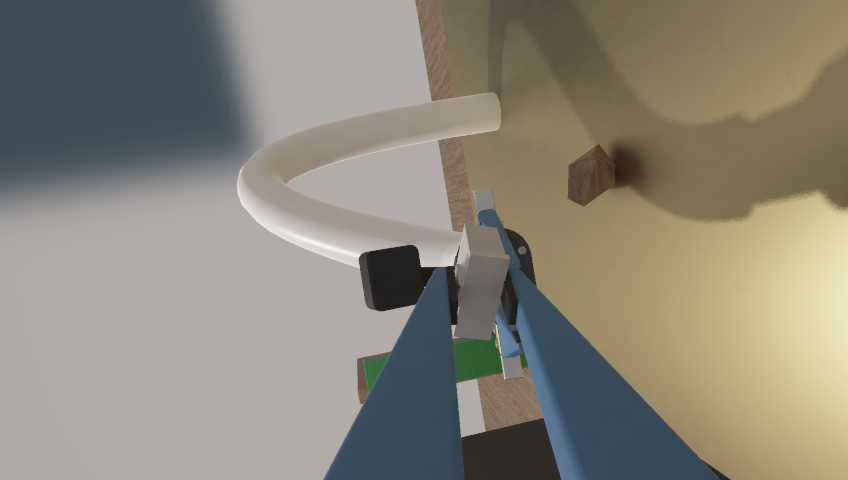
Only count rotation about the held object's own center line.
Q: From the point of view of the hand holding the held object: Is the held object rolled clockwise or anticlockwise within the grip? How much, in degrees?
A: 8 degrees clockwise
